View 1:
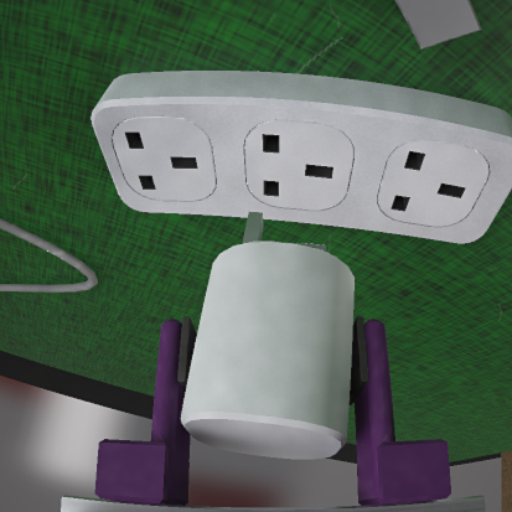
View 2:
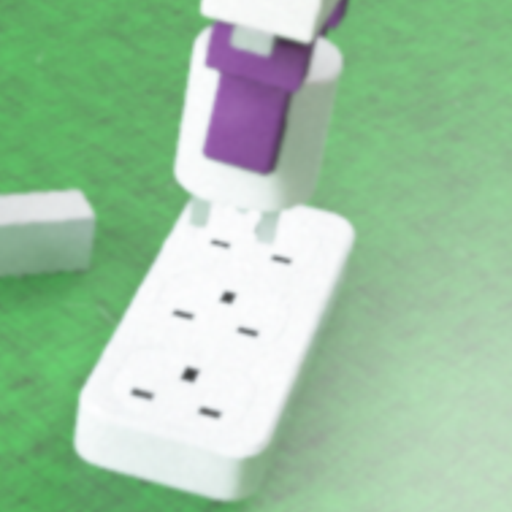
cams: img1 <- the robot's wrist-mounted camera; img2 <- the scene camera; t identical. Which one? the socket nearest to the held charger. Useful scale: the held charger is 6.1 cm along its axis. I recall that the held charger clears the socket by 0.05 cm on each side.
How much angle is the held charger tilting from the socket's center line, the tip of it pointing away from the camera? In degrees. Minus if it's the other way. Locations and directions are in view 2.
0

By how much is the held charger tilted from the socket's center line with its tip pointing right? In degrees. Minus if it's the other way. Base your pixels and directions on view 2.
0

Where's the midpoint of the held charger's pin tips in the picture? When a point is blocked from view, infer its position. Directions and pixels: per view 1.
(288, 244)

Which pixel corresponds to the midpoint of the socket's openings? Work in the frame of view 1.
(297, 169)

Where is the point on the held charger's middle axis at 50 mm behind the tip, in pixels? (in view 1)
(268, 402)

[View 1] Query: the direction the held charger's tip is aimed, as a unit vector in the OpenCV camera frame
[0.12, -0.90, 0.42]

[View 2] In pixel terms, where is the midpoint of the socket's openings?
(222, 308)

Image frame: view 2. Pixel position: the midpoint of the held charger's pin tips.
(238, 220)

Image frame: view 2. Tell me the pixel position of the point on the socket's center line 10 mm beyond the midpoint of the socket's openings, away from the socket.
(227, 283)

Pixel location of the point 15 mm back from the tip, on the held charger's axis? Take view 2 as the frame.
(245, 179)

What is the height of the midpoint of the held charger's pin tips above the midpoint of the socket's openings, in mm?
34 mm

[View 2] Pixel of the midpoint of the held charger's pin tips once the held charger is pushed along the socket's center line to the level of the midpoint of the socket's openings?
(222, 308)

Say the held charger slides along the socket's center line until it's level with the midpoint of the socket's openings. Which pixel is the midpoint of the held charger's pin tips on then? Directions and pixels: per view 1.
(297, 169)
